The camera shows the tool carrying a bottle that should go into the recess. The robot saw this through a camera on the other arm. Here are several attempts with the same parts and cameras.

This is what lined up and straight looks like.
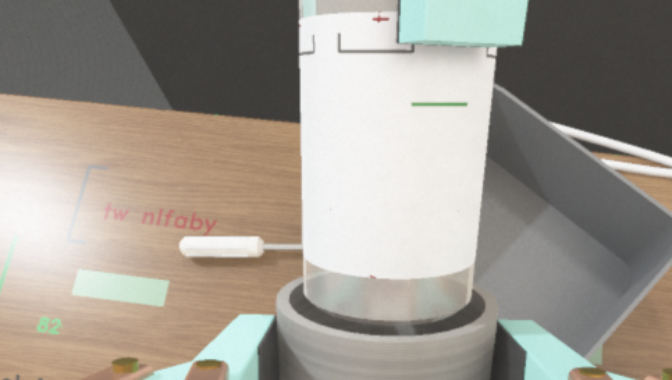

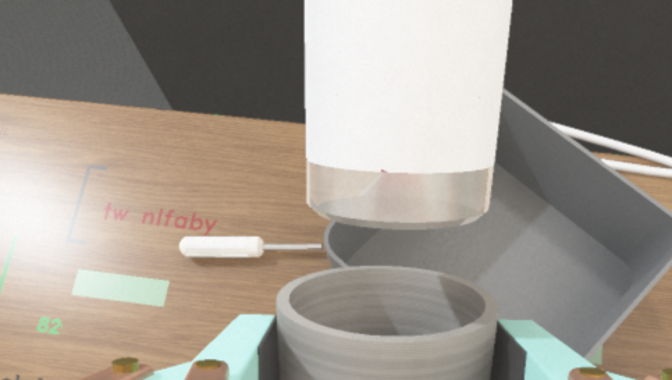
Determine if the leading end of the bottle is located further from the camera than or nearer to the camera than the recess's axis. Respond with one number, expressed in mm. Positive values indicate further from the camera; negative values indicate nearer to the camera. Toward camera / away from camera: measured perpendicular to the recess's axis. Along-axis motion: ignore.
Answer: -3.2
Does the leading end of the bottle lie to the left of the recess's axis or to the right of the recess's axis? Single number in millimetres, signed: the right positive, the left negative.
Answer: 1.6
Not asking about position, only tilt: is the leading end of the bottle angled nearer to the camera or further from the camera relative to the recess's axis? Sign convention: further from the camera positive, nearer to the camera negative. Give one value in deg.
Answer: 0
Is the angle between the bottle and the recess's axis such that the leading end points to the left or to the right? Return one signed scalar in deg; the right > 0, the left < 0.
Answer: 0

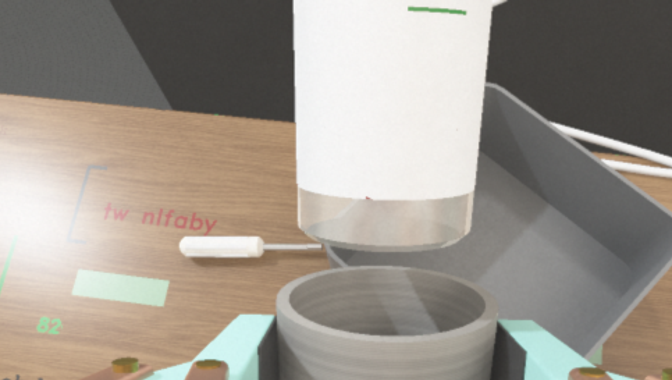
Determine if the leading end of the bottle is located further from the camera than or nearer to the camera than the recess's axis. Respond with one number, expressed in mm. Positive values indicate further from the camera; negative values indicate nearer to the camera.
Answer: 2.3
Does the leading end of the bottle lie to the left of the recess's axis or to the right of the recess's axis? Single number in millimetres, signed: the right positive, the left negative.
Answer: -1.5
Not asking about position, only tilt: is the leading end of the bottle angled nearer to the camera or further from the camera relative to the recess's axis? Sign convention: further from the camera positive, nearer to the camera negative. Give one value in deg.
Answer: 0
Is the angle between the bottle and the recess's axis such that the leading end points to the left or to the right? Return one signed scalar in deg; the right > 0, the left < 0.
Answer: 0

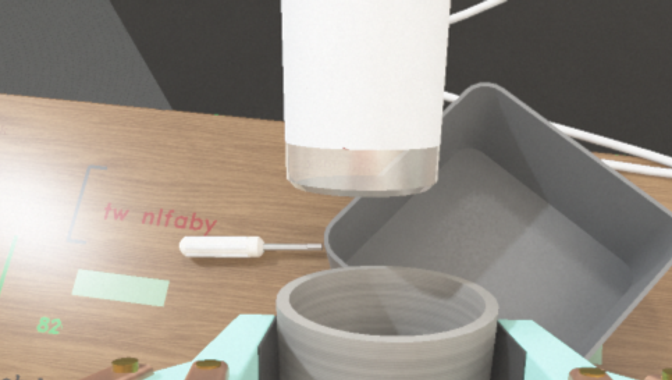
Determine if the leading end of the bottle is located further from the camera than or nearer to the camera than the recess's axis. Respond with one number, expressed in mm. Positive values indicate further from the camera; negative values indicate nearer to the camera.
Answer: 27.5
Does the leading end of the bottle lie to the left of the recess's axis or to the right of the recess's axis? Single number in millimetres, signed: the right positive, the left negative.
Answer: -7.9
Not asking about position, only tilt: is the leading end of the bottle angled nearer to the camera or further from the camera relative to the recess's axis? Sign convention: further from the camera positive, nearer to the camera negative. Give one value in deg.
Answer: 0
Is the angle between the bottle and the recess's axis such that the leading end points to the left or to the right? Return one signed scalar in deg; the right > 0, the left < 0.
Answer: 0

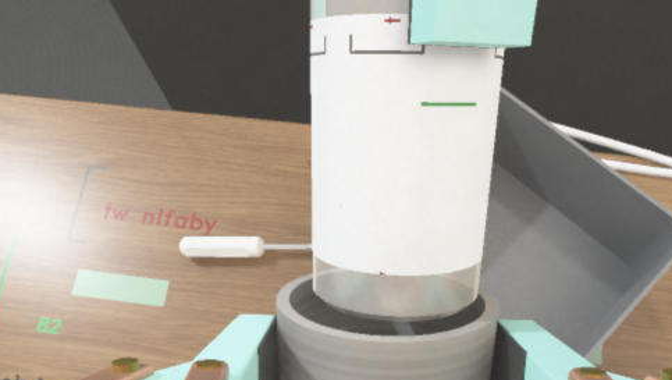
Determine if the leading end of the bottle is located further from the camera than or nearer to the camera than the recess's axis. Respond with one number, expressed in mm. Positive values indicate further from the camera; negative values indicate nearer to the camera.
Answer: 2.8
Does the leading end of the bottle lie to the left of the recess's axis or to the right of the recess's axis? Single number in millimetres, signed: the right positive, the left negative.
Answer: 2.0
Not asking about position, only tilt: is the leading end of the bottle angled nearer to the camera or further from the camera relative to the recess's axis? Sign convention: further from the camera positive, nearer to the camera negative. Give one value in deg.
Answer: 0
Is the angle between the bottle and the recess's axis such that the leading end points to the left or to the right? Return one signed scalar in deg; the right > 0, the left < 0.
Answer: 0

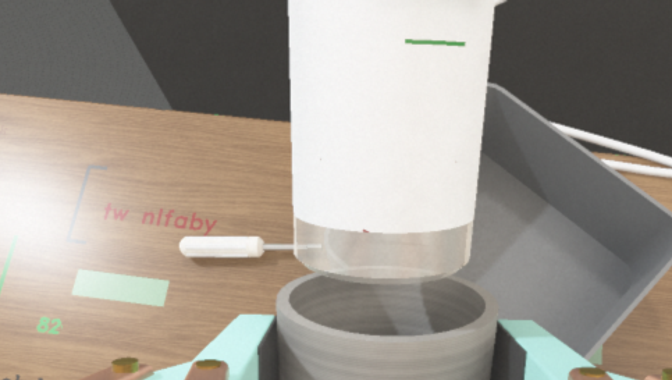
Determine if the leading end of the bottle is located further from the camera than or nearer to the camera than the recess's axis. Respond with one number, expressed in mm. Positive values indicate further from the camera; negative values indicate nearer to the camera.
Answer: -2.9
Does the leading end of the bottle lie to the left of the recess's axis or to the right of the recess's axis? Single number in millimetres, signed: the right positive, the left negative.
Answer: -1.8
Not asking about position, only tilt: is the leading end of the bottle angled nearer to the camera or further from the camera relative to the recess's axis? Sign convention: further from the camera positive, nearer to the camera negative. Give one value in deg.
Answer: 0
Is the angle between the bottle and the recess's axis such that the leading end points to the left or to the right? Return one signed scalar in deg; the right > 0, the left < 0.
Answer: 0

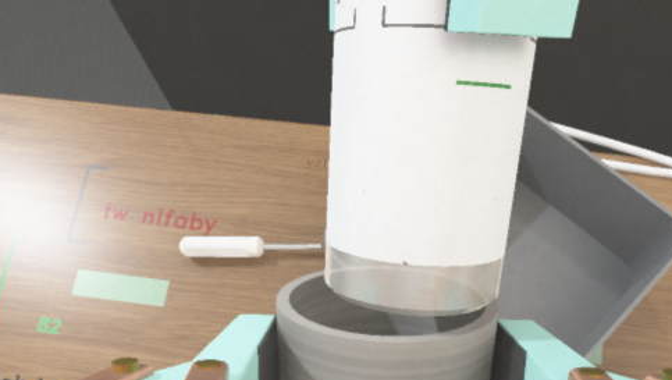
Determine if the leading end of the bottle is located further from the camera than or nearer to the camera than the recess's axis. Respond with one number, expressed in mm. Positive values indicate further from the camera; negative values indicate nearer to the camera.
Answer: -3.7
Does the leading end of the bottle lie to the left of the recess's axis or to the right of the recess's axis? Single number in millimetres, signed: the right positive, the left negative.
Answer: 5.9
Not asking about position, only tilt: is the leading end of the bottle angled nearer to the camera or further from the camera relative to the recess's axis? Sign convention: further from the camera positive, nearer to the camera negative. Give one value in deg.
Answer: -2
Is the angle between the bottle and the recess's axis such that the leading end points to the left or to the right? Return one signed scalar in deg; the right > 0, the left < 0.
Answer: -2

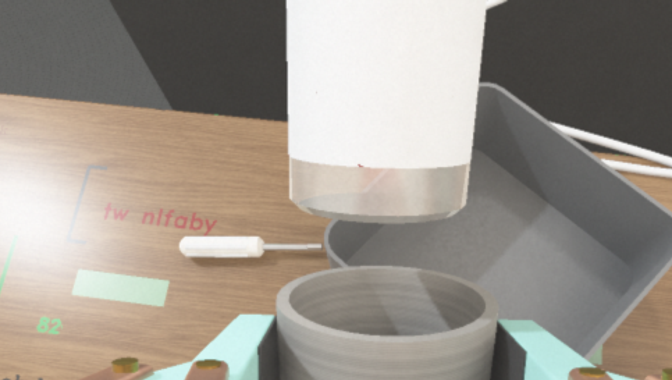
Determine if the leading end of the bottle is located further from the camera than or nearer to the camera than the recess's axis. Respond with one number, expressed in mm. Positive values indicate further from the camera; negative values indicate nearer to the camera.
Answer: 1.3
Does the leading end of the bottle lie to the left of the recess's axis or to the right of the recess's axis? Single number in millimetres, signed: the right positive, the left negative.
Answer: -3.3
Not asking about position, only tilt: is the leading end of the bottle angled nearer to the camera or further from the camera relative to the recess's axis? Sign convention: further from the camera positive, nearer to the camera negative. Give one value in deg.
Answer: 0
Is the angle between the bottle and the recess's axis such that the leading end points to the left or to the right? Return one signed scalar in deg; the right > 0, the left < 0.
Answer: -1
